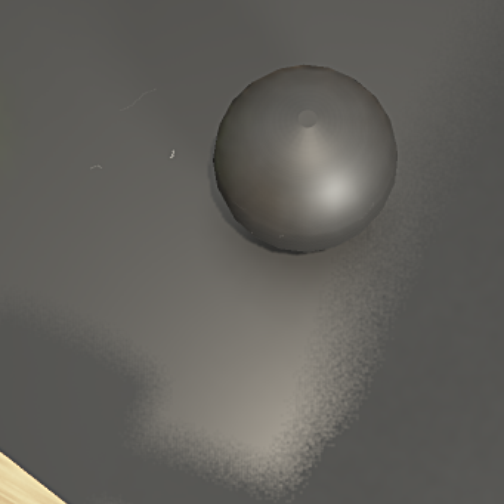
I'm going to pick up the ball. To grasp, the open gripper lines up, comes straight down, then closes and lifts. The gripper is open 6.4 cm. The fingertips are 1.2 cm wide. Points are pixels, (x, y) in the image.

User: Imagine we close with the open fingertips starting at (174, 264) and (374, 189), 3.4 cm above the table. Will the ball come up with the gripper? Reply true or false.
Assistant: false
